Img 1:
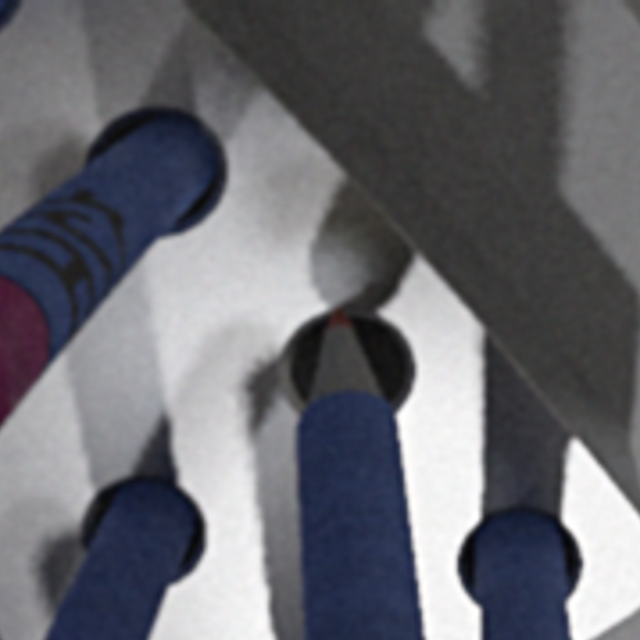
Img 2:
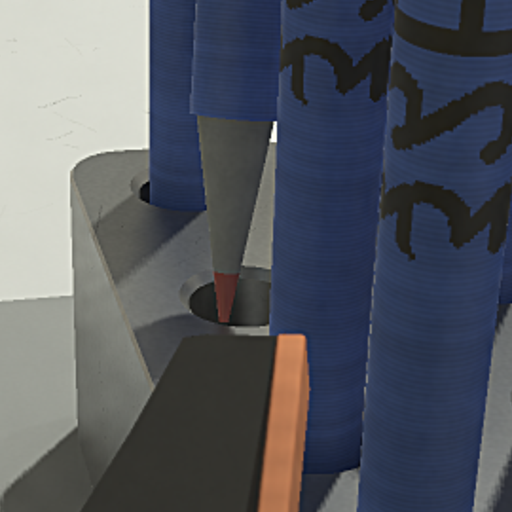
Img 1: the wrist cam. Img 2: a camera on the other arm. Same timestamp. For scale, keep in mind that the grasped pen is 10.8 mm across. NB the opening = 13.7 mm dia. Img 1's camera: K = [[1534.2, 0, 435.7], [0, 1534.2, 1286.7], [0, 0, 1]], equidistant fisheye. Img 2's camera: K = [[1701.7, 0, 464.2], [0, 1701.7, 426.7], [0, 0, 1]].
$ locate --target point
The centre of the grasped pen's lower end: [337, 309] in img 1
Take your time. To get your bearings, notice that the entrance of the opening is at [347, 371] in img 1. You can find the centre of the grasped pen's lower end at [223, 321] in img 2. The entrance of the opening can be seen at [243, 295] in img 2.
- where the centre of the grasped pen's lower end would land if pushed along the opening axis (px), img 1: [337, 309]
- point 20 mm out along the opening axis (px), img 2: [247, 149]
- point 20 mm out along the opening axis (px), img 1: [335, 423]

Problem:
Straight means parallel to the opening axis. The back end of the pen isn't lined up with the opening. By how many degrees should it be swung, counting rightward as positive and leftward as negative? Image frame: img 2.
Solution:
-2°

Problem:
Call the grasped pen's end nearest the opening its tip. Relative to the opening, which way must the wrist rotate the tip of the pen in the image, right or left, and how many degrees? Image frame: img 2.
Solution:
Right, 2 degrees
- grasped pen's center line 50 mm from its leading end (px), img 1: [361, 589]

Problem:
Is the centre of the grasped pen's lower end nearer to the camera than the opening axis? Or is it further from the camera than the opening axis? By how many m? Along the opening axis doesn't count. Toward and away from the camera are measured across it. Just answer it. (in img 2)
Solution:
nearer, 0.0075 m

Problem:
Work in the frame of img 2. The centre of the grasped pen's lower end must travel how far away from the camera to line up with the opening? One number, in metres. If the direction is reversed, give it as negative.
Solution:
0.0075
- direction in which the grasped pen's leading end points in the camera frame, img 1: [-0.09, -0.92, 0.37]
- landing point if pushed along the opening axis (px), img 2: [223, 324]

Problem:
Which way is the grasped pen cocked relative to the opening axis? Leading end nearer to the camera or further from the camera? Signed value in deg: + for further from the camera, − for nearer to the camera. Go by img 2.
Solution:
-18

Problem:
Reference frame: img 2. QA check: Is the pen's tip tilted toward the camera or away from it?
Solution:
The tip is tilted 18° toward the camera.
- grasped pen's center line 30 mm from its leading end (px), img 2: [238, 73]

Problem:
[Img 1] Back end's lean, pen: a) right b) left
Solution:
a

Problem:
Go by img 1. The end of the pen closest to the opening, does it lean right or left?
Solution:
It leans left.

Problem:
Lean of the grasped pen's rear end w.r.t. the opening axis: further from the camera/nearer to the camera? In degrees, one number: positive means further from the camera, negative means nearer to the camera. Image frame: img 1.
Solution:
16

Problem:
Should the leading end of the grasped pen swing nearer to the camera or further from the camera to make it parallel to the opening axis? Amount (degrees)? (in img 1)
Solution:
further, 16°
